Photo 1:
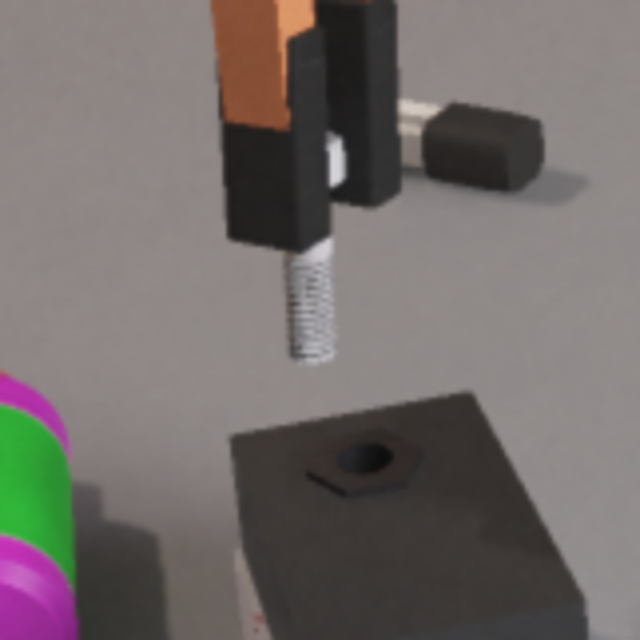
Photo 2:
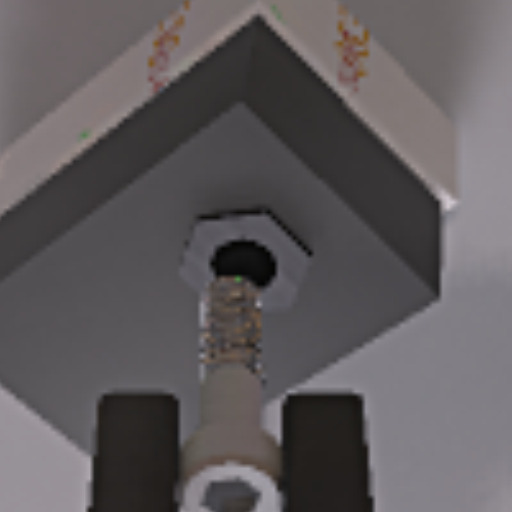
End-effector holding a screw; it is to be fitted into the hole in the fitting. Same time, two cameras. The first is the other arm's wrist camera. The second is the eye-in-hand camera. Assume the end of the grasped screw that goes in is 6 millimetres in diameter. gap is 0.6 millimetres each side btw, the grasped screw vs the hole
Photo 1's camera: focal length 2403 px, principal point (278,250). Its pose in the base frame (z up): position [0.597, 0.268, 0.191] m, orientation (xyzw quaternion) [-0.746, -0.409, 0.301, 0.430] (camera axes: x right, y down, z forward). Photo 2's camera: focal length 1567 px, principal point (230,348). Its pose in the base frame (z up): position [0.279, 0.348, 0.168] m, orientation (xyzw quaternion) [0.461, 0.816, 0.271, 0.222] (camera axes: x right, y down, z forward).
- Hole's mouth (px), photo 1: (364,458)
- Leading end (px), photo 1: (312,354)
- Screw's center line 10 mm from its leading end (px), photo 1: (308,278)
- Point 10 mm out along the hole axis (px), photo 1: (357,388)
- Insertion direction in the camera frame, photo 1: [0.10, 0.89, 0.45]
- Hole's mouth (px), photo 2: (244,266)
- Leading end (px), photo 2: (230,298)
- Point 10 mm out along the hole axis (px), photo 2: (233,325)
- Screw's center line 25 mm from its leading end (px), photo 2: (230,478)
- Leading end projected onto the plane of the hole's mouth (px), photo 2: (245,219)
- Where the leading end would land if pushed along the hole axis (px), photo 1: (322,447)

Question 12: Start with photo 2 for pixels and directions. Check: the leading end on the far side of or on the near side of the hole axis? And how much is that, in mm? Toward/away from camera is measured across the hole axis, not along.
Near side, 6.1 mm

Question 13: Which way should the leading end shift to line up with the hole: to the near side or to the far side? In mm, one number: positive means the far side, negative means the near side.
6.1

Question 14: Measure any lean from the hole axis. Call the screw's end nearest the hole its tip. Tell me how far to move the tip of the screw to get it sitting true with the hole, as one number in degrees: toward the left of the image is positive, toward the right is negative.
-6°

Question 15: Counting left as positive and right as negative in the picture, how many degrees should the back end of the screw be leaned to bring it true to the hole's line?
6°
